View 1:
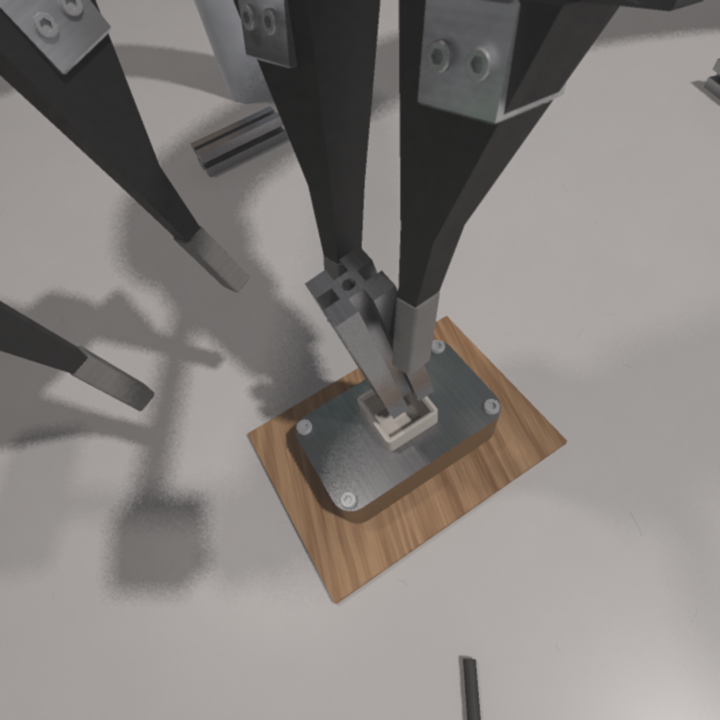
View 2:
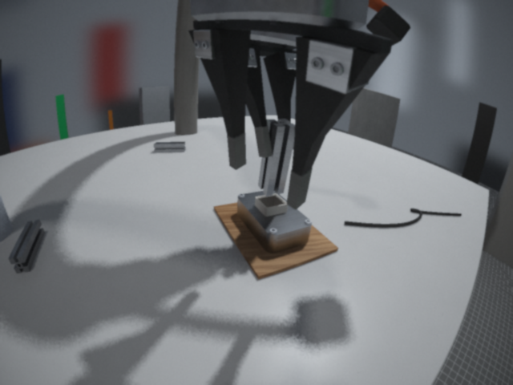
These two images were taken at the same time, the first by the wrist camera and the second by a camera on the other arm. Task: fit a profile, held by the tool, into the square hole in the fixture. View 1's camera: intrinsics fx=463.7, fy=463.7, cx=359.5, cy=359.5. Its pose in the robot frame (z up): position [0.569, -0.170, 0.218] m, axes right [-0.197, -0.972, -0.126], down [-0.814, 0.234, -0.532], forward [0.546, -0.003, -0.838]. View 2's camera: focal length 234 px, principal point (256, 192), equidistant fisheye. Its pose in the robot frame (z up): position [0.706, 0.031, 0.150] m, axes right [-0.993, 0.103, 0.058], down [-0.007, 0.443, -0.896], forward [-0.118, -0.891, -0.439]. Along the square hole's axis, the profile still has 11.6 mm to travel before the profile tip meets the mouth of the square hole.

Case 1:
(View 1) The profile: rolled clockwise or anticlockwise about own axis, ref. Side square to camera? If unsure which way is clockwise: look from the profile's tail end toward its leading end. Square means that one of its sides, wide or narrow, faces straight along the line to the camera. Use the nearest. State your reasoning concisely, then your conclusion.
Across its leading end, its midline runs from (380, 401) to (419, 374)
Square to the camera, that would run from (379, 398) to (421, 377)
So it's rolled about 10° anticlockwise
Answer: anticlockwise
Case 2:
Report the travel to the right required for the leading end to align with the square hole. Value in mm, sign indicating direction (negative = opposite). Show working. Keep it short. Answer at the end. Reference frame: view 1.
Leading end at (400, 387), square hole at (396, 404)
Gap along the axis ≈ 11.6 mm
Pushed straight in, it lands at (401, 400)
Its miss has a component of 5.5 px to the right
Scale that way ≈ 2.29 px/mm
Offset = 5.5 / 2.29 = 2.4 mm
Answer: -2.4
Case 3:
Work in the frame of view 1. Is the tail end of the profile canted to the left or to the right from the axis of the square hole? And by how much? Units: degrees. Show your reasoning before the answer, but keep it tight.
Leading end at (400, 387)
50 mm back along its center line: (369, 325)
If it were straight, that would be at (392, 314)
The difference has a component of 24.5 px to the left
At about 3.06 px/mm, that's 24.5 / 3.06 = 8.0 mm
Its tail end leans asin(8.0 / 50) = 9° that way, so its leading end points to the right
Answer: 9° left
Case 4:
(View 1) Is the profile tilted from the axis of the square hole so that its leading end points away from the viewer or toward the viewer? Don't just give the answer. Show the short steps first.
Leading end at (400, 387)
50 mm back along its center line: (369, 325)
If it were straight, that would be at (392, 314)
The difference has a component of 6.8 px toward the viewer
At about 2.43 px/mm, that's 6.8 / 2.43 = 2.8 mm
Its tail end leans asin(2.8 / 50) = 3° that way, so its leading end points away from the viewer
Answer: away
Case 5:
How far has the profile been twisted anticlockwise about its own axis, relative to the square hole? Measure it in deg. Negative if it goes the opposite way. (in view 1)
-1
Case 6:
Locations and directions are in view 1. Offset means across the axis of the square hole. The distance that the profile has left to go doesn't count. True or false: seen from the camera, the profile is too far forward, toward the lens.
False
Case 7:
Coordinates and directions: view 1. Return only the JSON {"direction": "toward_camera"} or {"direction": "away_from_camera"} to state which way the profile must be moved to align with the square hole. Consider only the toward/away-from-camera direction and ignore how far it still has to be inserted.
{"direction": "toward_camera"}
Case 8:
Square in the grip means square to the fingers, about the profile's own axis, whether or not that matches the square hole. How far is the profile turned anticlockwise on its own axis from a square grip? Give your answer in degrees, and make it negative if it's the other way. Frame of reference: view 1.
-16
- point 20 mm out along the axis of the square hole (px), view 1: (393, 382)
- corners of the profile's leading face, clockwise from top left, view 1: (368, 384), (406, 357), (433, 391), (393, 419)
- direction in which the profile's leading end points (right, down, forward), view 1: [0.28, 0.46, 0.84]
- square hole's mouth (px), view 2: (271, 200)
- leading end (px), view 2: (270, 189)
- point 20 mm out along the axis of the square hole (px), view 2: (273, 182)
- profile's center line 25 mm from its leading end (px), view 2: (274, 168)
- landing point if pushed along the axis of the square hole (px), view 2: (269, 199)
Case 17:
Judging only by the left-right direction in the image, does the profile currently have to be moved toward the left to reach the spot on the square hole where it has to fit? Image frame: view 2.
No
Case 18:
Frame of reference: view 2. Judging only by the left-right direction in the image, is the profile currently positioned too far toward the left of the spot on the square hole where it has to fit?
Yes
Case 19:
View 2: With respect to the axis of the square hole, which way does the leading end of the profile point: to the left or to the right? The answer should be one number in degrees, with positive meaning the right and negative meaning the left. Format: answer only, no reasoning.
-4
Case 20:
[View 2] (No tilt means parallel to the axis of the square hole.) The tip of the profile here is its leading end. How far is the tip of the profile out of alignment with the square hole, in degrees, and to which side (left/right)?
4 degrees, left
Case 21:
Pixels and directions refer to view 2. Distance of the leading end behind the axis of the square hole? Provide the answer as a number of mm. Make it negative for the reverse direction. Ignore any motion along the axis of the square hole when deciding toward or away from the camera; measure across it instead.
+2.3
